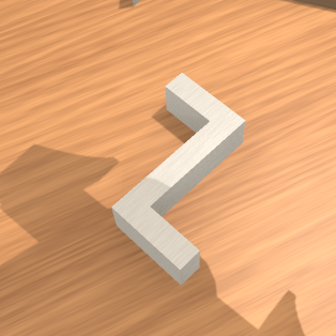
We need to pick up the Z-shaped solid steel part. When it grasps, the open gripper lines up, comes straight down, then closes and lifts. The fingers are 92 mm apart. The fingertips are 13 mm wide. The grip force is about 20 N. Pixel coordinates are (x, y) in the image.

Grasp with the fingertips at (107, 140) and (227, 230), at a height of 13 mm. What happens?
It's held firmly, and lifts cleanly.
